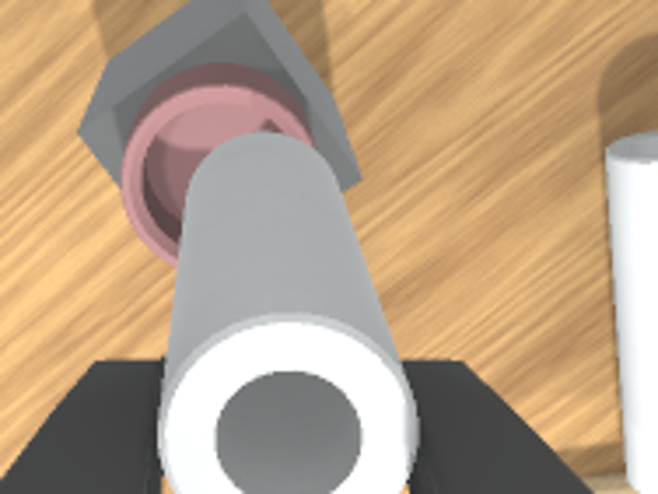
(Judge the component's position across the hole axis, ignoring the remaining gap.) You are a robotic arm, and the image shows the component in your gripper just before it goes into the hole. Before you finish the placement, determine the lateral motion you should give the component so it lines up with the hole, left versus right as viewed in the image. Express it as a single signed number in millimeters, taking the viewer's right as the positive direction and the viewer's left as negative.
-6.6 mm
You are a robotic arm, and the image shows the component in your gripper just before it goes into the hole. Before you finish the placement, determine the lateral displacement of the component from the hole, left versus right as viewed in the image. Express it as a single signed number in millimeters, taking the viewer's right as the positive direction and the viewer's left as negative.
+6.6 mm
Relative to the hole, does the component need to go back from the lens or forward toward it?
Back from the lens, 3.1 mm.
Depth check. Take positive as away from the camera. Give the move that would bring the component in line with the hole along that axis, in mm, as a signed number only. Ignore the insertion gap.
+3.1
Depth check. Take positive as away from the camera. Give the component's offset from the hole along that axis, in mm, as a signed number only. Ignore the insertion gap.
-3.1
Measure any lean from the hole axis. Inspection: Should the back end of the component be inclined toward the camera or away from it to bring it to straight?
The back end should be inclined 3° away from the camera.
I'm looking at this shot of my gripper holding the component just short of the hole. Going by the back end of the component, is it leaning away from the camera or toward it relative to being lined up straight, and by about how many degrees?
Toward the camera, 3°
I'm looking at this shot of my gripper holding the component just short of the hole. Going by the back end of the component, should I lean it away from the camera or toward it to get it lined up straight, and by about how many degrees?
Away from the camera, 3°
